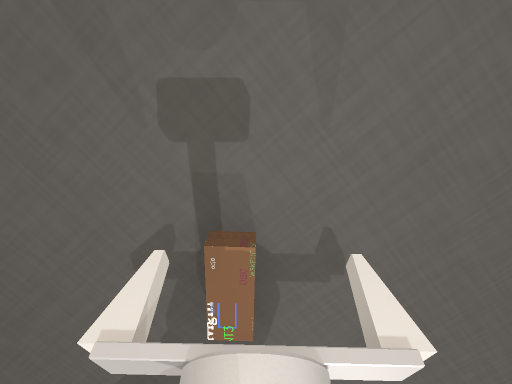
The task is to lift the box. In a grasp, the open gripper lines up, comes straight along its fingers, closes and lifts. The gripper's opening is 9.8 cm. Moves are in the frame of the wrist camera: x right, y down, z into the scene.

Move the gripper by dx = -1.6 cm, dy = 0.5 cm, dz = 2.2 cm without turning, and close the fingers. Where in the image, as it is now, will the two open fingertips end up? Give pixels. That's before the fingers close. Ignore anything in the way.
(154, 255) and (310, 258)

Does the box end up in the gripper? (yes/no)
yes

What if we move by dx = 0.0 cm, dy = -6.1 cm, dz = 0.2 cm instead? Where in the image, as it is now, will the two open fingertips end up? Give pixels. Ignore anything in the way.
(168, 144) and (347, 147)

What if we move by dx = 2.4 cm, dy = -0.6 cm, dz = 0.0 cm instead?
(210, 245) and (392, 249)

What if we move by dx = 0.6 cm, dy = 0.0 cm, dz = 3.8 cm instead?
(194, 242) and (337, 245)

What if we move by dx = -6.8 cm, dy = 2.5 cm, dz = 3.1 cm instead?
(80, 281) and (228, 284)

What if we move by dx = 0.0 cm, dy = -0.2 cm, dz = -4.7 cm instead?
(122, 282) and (395, 288)
